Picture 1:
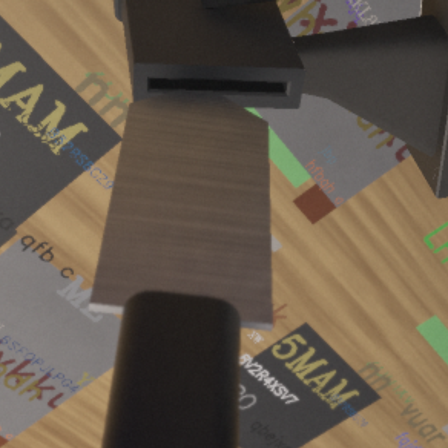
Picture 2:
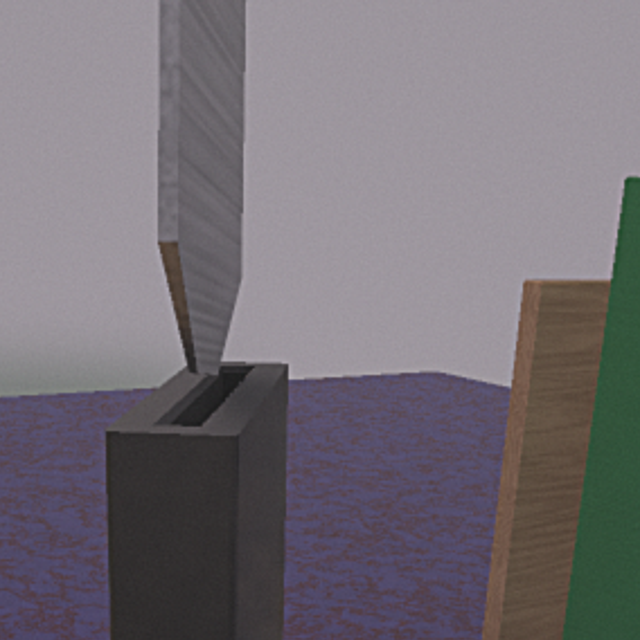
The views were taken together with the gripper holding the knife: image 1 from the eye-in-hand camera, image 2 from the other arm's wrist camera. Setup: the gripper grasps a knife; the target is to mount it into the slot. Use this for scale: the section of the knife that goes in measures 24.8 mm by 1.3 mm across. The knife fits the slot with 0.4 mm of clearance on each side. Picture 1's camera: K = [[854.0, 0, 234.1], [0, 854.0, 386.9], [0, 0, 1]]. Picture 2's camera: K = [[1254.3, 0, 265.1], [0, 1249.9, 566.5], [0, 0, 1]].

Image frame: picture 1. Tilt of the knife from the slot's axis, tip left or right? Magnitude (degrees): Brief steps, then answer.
Tip at (201, 93)
50 mm back along its center line: (186, 266)
If it were straight, that would be at (242, 264)
The difference has a component of 54.2 px left
At about 6.93 px/mm, that's 54.2 / 6.93 = 7.8 mm
Its tail end leans asin(7.8 / 50) = 9° that way, so its tip points right
So: right, 9 degrees
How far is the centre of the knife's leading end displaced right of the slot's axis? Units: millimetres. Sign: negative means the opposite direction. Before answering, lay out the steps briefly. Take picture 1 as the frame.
Tip at (201, 93), slot at (219, 86)
Gap along the axis ≈ 0.7 mm
Pushed straight in, it lands at (200, 92)
Its miss has a component of 19.7 px left
Scale that way ≈ 5.44 px/mm
Offset = 19.7 / 5.44 = 3.6 mm
So: -3.6
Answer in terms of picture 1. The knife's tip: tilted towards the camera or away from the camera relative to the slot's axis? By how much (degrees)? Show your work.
If it were straight, the knife would be seen about 29° from end-on
It's seen about 28° from end-on
Its tail end leans 29 - 28 = 1° towards the camera, so its tip points away from the camera
So: away, 1 degree
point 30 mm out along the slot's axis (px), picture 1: (244, 178)
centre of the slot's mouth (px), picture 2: (211, 391)
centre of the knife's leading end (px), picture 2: (203, 374)
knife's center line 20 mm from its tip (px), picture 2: (207, 90)
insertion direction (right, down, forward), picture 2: [-0.01, 0.96, 0.29]
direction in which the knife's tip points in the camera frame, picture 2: [-0.02, 0.99, 0.14]
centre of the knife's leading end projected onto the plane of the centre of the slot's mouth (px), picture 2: (203, 383)
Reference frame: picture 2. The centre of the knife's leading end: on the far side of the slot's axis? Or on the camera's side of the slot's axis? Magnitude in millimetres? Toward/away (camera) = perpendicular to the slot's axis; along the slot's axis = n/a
far side, 3.6 mm
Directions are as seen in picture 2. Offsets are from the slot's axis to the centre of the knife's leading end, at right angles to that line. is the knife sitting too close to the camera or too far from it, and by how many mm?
too far from the camera, 3.6 mm
